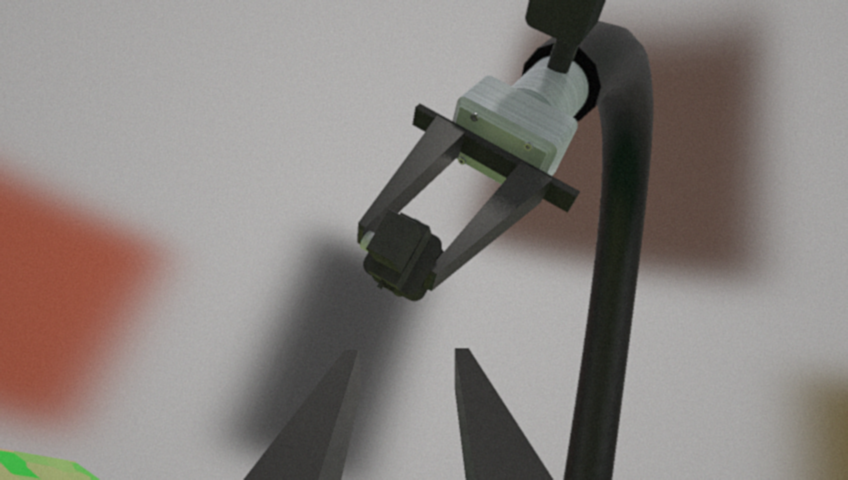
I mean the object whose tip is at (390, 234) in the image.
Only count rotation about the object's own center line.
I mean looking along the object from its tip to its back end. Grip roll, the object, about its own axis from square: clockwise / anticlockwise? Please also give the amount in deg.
anticlockwise, 6 degrees
